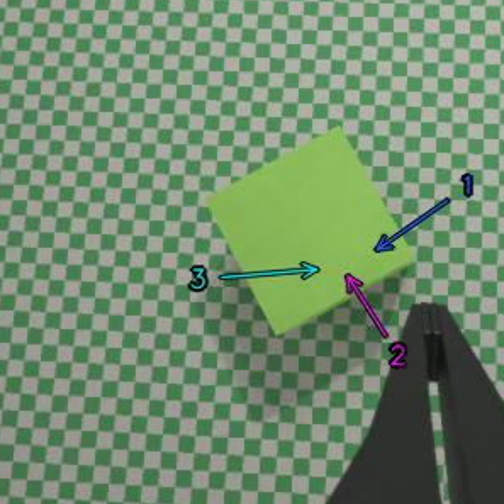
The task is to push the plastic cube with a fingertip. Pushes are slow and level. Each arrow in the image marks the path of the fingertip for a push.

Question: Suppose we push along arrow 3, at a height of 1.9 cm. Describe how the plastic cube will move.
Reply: It slides, and turns counterclockwise by about 20° (seen from above).
